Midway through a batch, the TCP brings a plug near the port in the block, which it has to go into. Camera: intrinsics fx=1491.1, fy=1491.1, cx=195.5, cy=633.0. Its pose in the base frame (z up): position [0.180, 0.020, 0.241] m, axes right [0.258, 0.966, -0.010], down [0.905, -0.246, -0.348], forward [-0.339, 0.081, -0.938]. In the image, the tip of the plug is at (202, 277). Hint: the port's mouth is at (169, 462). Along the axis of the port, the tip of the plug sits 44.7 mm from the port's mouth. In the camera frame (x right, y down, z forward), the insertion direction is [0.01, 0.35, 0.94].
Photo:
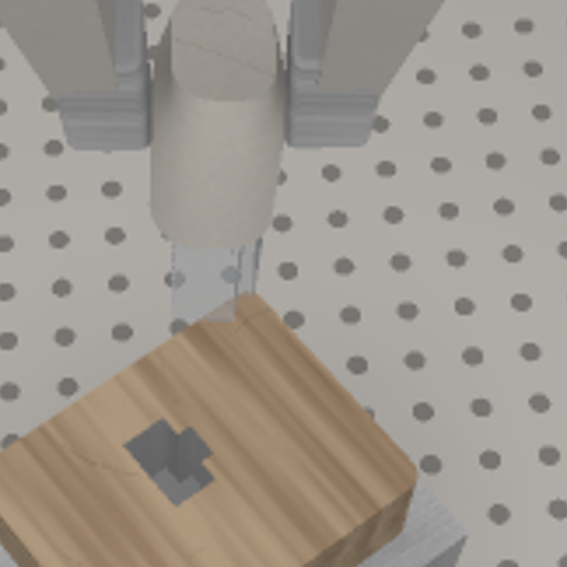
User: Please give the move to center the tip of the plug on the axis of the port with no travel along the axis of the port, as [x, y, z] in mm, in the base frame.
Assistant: [-1.8, -4.4, 0.0]

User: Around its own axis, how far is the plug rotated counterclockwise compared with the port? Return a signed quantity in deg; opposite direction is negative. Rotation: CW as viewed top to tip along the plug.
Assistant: -37

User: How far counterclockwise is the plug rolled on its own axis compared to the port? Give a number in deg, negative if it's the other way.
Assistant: -37

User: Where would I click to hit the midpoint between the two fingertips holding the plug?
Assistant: (217, 111)

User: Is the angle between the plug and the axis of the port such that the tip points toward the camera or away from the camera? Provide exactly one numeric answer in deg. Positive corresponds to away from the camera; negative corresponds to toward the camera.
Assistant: -3

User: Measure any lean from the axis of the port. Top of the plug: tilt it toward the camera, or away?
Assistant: Toward

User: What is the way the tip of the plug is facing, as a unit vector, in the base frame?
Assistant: [0.04, -0.08, -1.00]

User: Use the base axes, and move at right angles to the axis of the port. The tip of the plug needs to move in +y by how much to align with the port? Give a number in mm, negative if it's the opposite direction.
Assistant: -4

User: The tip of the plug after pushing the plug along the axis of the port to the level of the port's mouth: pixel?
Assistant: (204, 466)

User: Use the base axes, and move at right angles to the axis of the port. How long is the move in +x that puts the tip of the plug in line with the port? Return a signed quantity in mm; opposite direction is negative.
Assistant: -2

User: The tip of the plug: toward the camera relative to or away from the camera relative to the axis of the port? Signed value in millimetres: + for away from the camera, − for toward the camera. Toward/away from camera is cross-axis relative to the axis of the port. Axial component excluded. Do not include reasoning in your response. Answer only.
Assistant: -1

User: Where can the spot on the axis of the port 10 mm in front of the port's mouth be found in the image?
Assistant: (167, 426)

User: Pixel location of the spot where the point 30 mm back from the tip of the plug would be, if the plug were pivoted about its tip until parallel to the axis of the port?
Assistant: (200, 82)

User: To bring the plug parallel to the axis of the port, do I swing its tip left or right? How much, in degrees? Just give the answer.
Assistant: Right, 4 degrees

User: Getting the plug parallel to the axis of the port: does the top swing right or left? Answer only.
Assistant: Left

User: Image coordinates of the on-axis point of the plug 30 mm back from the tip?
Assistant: (221, 67)

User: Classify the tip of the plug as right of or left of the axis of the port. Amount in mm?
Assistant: Right, 5 mm

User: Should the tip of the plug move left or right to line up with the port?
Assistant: Left

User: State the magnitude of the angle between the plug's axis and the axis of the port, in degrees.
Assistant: 5 degrees
